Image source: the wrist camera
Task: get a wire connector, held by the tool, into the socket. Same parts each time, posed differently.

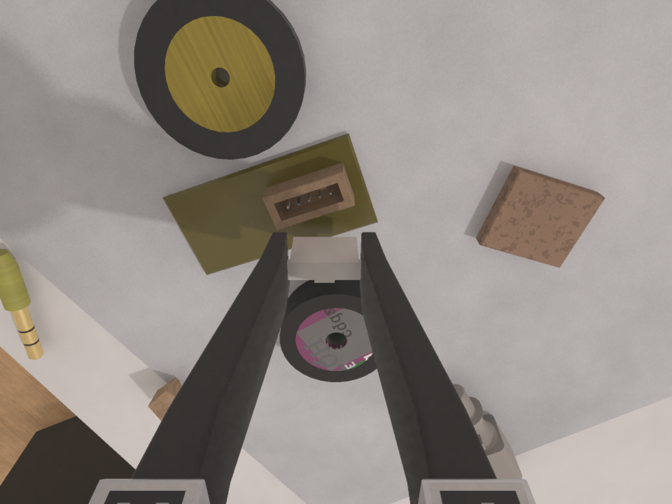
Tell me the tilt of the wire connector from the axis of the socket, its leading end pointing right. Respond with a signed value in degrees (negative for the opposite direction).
0
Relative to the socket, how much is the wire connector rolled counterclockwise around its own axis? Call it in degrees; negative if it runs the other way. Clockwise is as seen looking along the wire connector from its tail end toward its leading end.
-19
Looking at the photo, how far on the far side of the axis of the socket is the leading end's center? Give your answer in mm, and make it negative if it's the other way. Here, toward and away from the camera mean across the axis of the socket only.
17
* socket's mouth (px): [308, 202]
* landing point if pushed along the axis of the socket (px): [325, 243]
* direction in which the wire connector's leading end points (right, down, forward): [0.00, -0.51, 0.86]
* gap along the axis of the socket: 0 mm

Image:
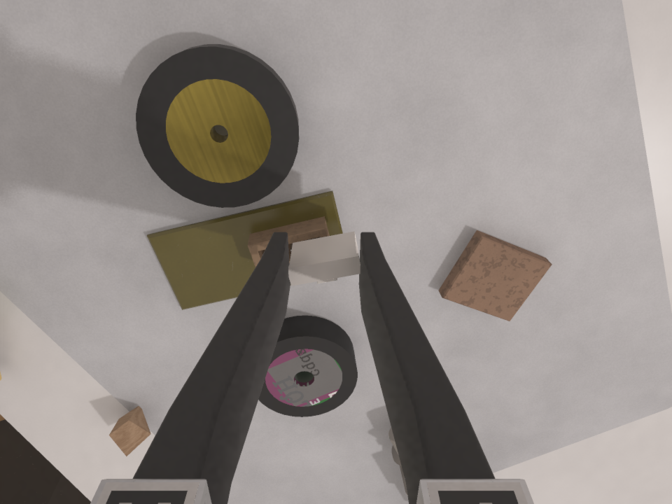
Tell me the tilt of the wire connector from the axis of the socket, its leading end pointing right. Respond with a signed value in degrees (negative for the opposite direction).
4
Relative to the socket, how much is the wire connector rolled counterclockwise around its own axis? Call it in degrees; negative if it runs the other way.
-1
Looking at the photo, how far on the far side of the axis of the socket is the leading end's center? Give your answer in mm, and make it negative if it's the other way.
-4
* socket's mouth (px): [291, 252]
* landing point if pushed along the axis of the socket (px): [325, 242]
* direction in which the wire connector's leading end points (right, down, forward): [0.00, -0.51, 0.86]
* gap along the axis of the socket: 2 mm

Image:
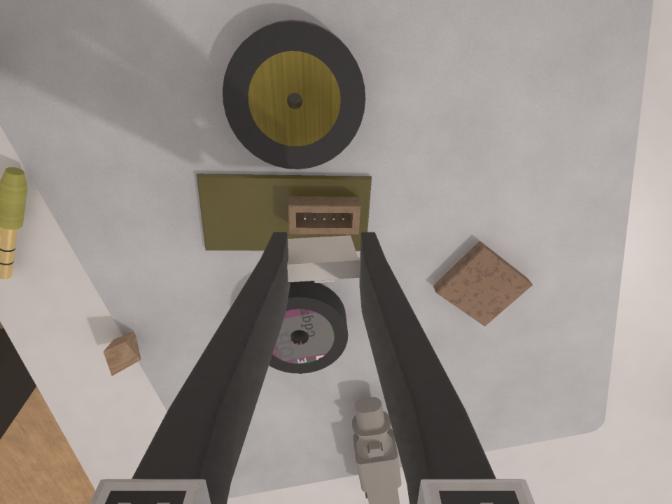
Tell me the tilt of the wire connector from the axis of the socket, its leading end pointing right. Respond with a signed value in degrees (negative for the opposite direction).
-4
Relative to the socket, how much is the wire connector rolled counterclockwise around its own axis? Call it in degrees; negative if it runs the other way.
2
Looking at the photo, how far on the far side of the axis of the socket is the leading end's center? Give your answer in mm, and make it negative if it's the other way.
-3
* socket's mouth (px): [324, 220]
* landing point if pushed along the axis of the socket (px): [318, 215]
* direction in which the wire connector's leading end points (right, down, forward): [-0.12, -0.50, 0.86]
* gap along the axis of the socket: 27 mm

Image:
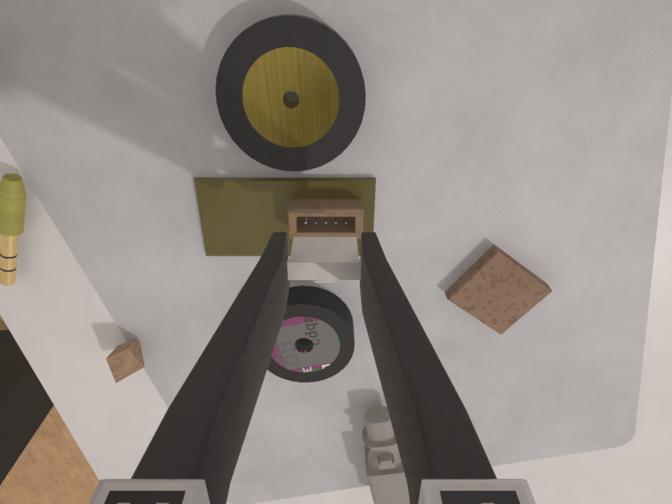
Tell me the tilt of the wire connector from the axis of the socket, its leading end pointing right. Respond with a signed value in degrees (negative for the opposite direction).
0
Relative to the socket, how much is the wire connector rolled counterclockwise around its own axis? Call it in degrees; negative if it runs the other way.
0
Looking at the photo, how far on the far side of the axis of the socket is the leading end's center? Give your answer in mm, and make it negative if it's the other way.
0
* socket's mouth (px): [325, 224]
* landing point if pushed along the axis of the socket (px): [325, 224]
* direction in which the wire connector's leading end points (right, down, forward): [0.00, -0.51, 0.86]
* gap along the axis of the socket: 17 mm

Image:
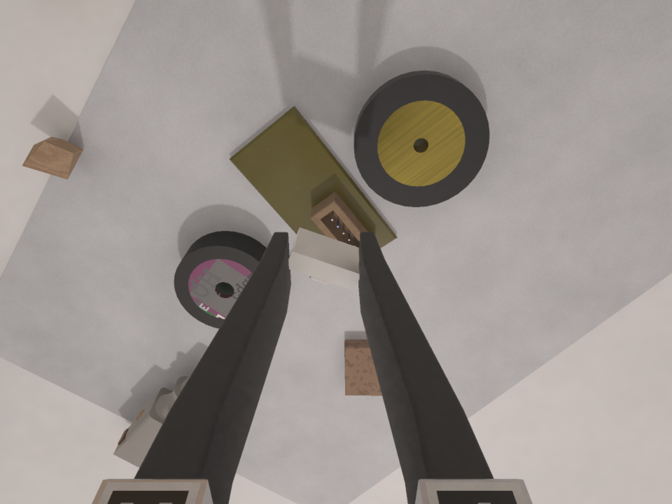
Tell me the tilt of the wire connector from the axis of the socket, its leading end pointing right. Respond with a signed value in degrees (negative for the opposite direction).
0
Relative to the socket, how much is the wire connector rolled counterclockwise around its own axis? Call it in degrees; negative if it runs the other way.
32
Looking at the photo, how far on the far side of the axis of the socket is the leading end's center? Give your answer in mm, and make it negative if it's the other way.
-11
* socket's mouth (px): [343, 234]
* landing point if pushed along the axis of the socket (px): [330, 212]
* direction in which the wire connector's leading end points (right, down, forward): [0.04, -0.50, 0.86]
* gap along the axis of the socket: 29 mm

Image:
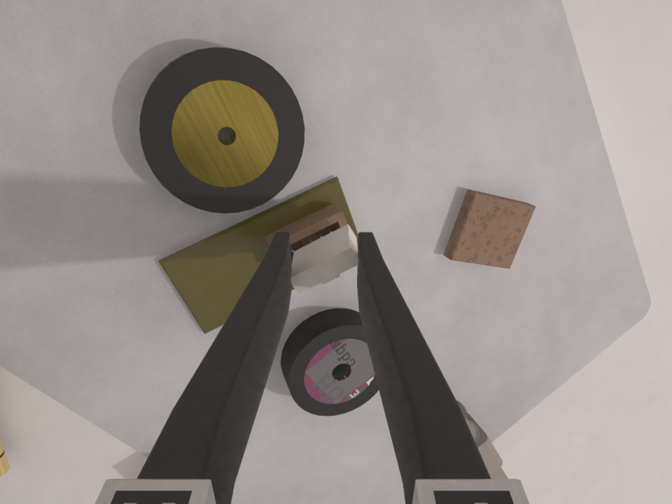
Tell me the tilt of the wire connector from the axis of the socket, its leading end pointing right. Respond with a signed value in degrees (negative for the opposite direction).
19
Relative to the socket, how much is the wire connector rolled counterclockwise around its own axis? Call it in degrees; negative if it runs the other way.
11
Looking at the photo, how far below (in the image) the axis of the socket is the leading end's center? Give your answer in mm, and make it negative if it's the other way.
-1
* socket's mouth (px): [313, 243]
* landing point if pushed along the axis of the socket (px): [321, 240]
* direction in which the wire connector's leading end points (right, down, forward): [0.00, -0.51, 0.86]
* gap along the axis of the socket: 4 mm

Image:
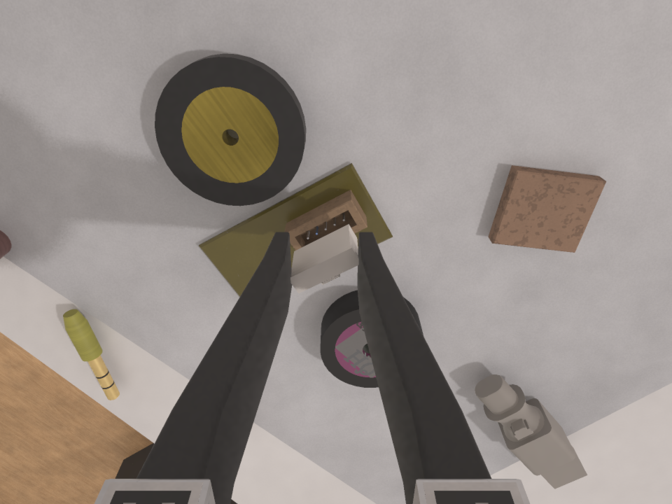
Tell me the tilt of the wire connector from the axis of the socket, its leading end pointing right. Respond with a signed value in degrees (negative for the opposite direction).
0
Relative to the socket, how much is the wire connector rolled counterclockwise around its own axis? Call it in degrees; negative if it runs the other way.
0
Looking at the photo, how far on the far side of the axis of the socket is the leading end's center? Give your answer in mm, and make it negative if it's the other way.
0
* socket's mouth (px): [325, 231]
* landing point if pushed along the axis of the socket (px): [325, 231]
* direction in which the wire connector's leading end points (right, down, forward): [0.00, -0.51, 0.86]
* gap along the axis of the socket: 11 mm

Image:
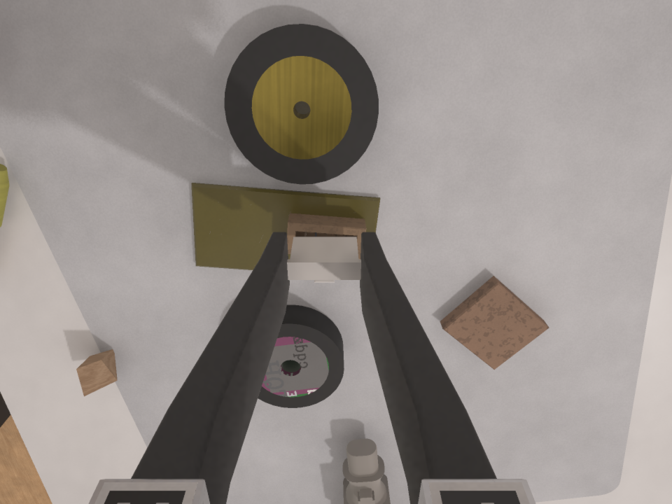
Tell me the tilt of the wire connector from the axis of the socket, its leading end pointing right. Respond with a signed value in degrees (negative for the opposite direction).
0
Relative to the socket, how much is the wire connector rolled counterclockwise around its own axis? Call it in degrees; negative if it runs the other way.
5
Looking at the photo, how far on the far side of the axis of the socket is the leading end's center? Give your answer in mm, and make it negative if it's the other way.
-2
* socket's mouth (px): [325, 241]
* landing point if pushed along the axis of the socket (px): [325, 236]
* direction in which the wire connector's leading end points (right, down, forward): [0.00, -0.51, 0.86]
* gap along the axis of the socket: 7 mm
